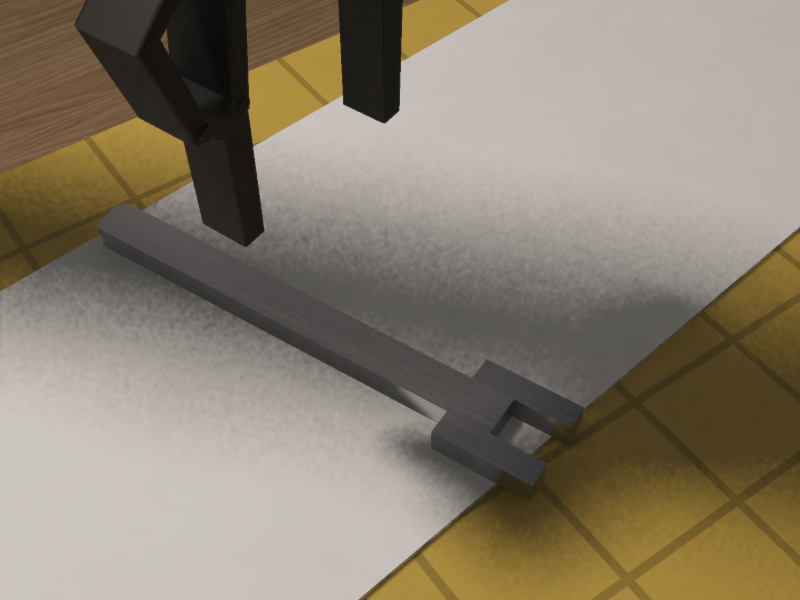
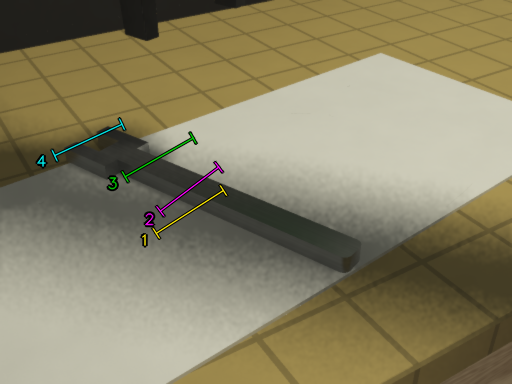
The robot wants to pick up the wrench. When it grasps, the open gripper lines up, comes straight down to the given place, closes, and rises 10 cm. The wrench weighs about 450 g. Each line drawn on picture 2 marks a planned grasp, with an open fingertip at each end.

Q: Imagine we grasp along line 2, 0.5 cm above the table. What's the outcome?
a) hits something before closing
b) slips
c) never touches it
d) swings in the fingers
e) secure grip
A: e
